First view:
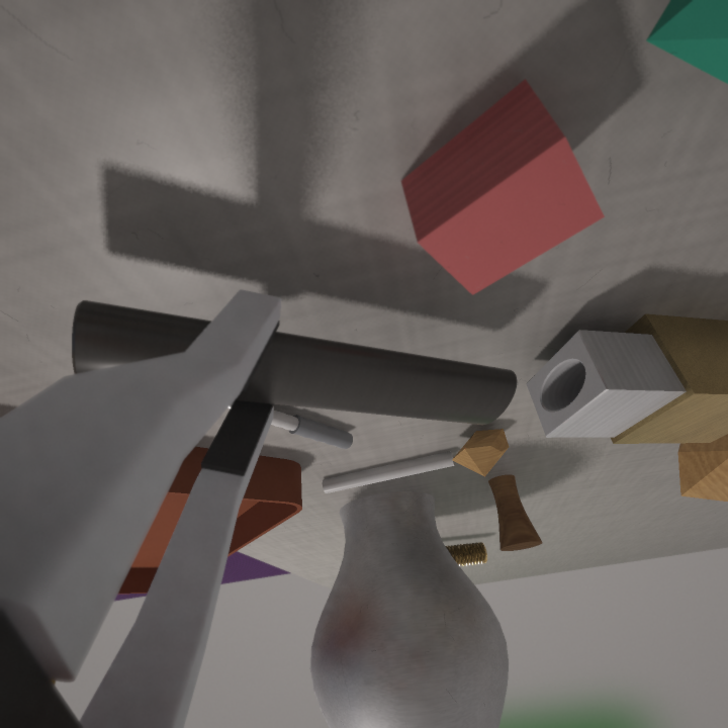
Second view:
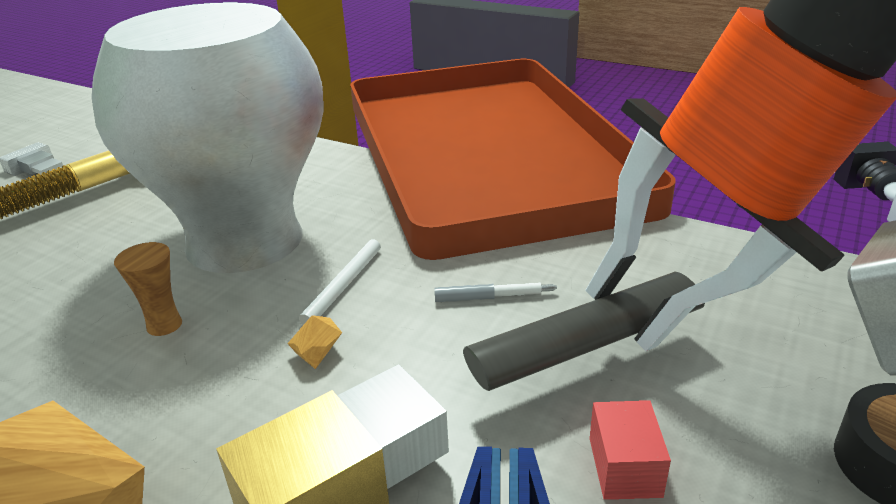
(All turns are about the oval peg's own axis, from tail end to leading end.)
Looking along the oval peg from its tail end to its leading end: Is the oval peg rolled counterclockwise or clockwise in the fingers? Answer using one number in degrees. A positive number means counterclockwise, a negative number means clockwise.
-11
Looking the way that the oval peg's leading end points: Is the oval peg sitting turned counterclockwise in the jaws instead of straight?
No
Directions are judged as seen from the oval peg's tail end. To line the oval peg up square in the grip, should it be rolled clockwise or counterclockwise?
Counterclockwise
